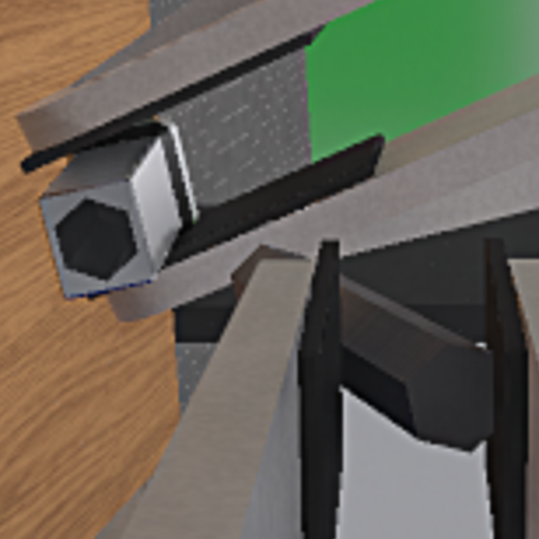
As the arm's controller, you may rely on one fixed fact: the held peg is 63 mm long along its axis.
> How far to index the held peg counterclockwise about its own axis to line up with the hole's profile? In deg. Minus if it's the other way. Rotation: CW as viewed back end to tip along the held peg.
0
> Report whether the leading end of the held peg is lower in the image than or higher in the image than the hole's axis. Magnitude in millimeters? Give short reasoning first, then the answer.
Tip at [271, 285], hole at [96, 239]
Gap along the axis ≈ 4.3 mm
Pushed straight in, it lands at [273, 276]
Its miss has a component of 36.0 px down in the image
Scale that way ≈ 8.54 px/mm
Offset = 36.0 / 8.54 = 4.2 mm
So: Lower, 4.2 mm
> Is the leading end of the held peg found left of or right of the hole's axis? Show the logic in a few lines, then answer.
Tip at [271, 285], hole at [96, 239]
Gap along the axis ≈ 4.3 mm
Pushed straight in, it lands at [273, 276]
Its miss has a component of 176.3 px right
Scale that way ≈ 8.74 px/mm
Offset = 176.3 / 8.74 = 20.2 mm
So: Right
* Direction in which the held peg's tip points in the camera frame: [-0.29, -0.19, 0.94]
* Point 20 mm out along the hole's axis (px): [67, 282]
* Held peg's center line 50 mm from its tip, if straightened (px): [235, 422]
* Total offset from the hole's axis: 20.6 mm
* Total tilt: 19°
